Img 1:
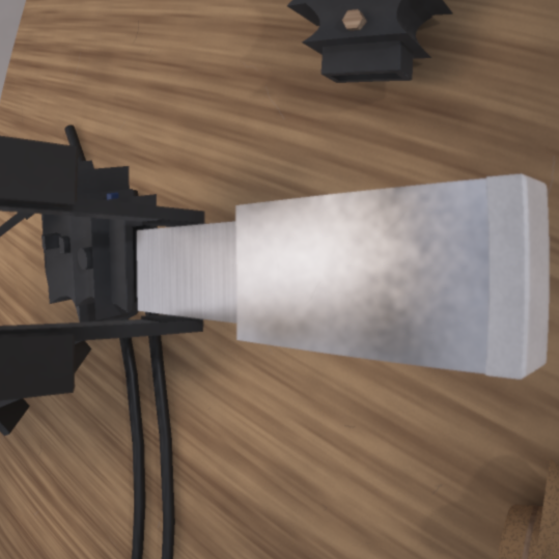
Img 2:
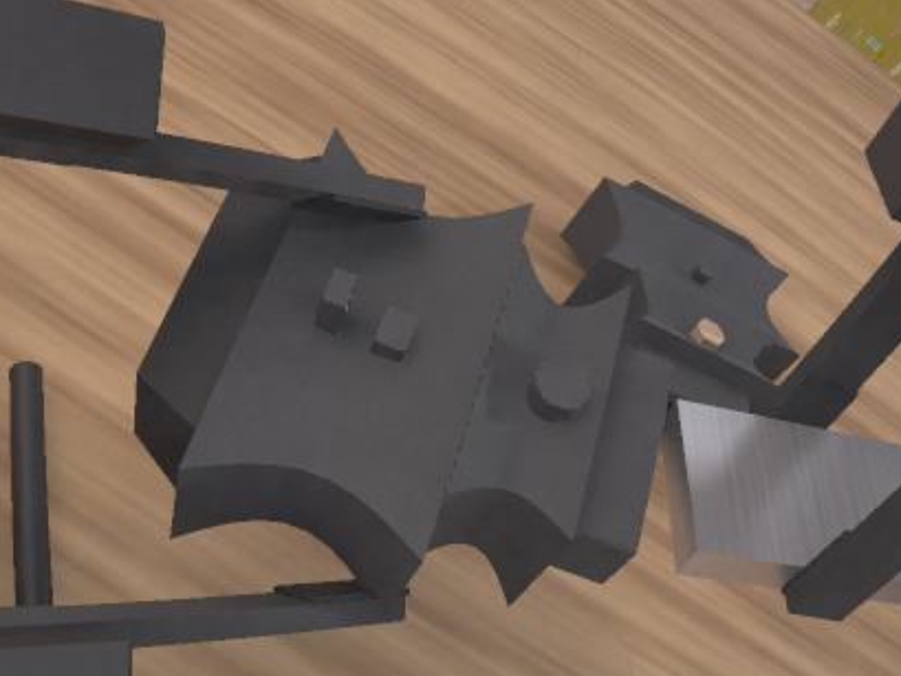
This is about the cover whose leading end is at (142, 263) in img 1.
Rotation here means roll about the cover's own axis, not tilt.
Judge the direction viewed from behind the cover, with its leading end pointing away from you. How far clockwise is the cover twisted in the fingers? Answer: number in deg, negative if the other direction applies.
-29.9
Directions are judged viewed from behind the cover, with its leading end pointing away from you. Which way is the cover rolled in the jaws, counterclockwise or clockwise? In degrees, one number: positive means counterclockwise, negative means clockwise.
29.9
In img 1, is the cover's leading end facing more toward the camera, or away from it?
Toward
